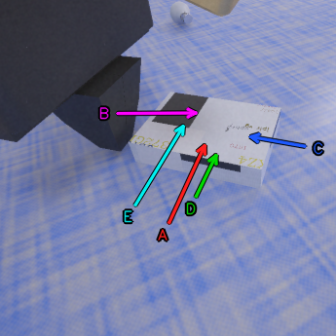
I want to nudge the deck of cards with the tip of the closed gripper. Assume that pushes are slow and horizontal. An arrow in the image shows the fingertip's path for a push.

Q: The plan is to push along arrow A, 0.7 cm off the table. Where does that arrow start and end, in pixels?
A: From (169, 222) to (204, 145)

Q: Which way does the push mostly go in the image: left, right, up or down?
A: up

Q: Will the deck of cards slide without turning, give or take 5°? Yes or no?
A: Yes
